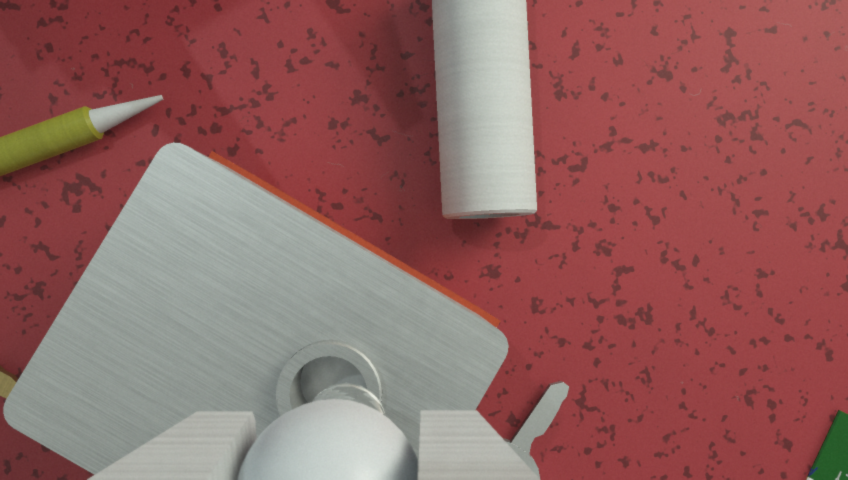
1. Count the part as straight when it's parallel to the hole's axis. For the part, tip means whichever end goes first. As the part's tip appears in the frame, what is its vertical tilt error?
Tip tilted up

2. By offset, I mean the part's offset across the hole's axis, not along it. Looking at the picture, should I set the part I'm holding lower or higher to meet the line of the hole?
higher

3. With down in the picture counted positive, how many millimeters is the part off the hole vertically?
1.2 mm

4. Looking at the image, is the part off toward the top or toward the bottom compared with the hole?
It's off toward the bottom of the image.

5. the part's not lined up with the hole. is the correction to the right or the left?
to the left
